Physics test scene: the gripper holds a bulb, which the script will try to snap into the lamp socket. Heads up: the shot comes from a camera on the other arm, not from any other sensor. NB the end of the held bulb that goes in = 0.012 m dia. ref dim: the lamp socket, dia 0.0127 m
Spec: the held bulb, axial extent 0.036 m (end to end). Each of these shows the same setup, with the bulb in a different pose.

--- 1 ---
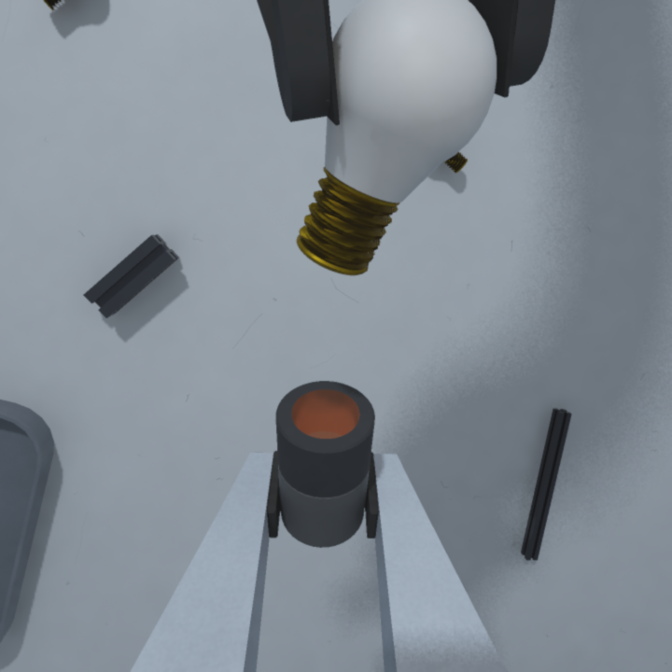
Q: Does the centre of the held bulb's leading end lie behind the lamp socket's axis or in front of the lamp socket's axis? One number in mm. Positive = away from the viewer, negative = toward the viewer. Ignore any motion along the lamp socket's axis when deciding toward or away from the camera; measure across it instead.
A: +1.5
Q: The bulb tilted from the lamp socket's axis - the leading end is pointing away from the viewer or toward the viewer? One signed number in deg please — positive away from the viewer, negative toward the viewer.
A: -5
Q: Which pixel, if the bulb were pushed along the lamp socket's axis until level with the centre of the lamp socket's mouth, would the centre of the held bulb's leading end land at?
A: [326, 406]

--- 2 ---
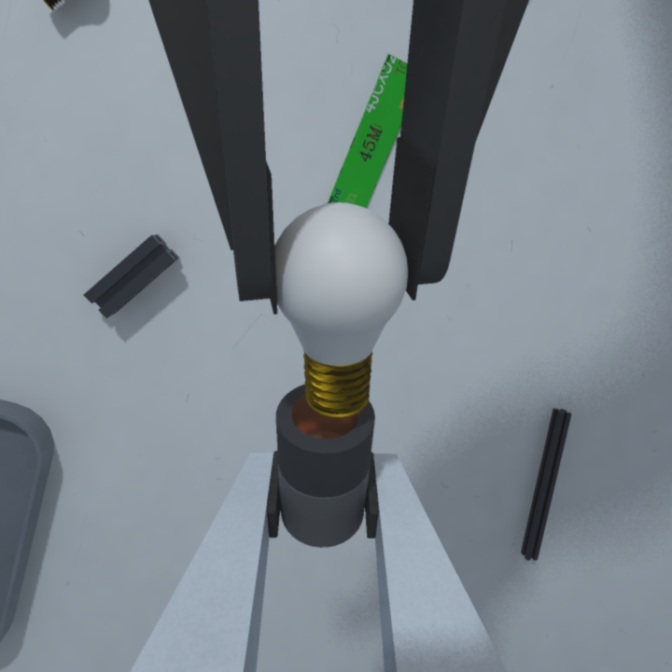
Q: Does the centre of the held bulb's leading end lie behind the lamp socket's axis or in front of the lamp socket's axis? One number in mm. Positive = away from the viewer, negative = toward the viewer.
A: +0.5
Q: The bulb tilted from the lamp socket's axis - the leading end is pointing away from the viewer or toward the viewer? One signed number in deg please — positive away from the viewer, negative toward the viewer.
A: -3
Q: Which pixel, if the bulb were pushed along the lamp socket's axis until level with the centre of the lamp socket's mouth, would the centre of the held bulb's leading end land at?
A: [336, 411]

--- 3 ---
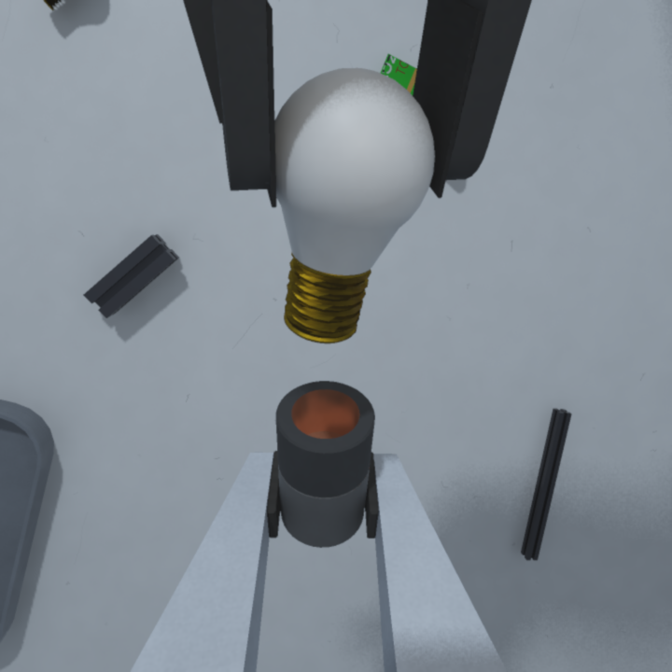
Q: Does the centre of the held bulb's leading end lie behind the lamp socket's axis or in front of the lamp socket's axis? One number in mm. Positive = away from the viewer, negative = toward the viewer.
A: -1.9
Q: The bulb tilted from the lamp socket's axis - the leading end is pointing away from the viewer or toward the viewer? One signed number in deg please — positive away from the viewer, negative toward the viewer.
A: -2
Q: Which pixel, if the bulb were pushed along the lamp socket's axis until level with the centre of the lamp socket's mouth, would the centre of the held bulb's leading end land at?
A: [318, 420]
